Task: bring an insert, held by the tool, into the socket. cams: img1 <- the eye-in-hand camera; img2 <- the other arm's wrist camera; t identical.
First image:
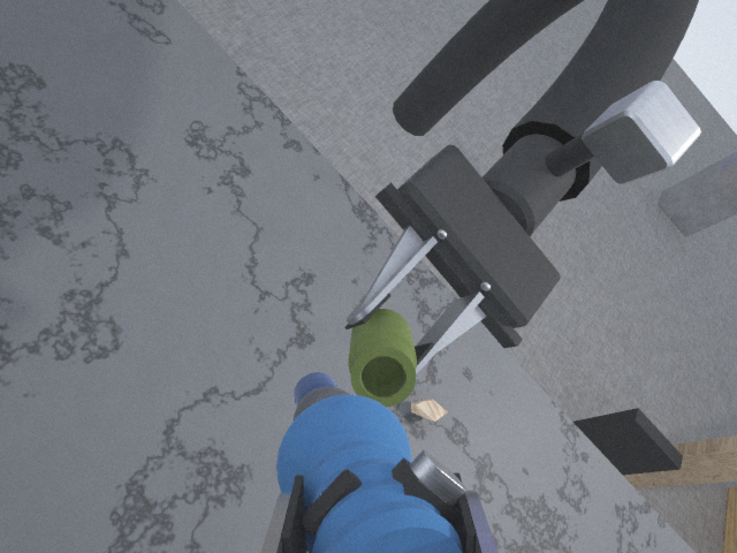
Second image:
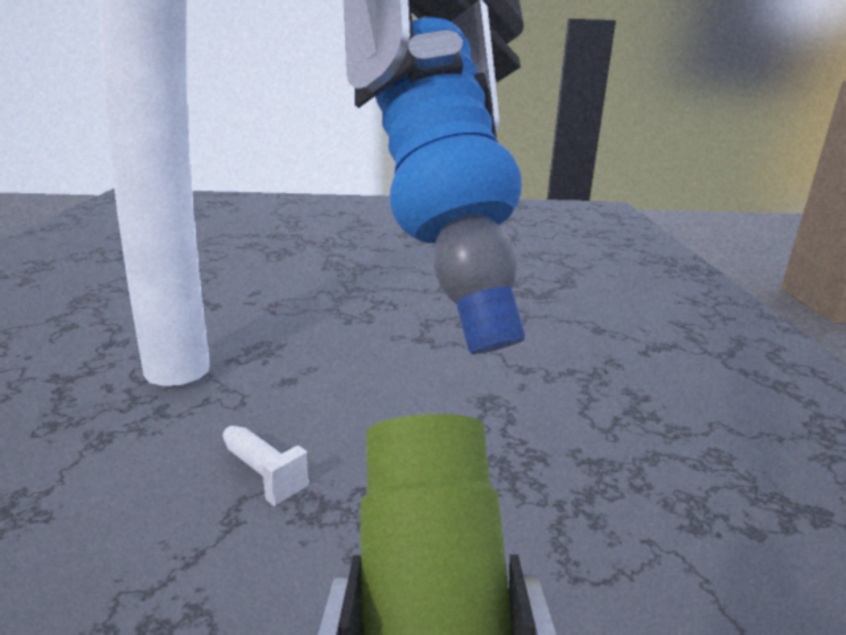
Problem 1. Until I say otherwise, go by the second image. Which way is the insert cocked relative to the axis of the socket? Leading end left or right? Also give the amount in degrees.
Right, 9 degrees

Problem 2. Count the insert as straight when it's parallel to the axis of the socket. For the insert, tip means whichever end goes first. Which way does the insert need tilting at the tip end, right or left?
Left

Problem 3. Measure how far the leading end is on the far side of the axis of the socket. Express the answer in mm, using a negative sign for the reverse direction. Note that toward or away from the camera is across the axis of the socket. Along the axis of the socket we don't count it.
15.8

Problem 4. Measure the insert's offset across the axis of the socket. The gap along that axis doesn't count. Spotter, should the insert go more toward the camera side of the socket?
Yes

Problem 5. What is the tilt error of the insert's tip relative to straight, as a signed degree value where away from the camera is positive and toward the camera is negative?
+14°

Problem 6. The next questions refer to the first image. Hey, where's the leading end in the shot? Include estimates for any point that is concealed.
(315, 391)

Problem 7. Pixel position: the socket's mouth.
(383, 377)

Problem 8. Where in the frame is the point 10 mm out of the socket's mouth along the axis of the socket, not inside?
(383, 389)

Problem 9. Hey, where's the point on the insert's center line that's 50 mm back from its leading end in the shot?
(351, 476)

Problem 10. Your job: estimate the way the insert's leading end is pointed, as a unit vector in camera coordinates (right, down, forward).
[-0.28, -0.22, 0.94]

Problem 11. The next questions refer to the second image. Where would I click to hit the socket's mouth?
(425, 429)

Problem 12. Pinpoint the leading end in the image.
(497, 346)

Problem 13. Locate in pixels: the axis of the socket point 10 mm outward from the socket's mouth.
(422, 385)

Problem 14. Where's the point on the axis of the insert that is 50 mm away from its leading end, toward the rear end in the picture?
(449, 169)

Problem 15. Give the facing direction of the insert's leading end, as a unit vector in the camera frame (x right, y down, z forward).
[0.24, 0.95, -0.20]

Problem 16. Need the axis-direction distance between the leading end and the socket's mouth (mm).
23.8 mm

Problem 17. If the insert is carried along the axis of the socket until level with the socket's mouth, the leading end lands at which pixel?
(508, 439)

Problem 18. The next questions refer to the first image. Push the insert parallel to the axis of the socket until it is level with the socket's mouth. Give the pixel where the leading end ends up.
(321, 364)

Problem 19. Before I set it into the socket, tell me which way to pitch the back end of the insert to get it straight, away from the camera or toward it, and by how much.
Away from the camera by 2°

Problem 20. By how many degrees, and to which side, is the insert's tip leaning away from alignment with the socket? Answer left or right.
16 degrees, left

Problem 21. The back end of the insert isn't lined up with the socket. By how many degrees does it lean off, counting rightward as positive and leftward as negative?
+16°
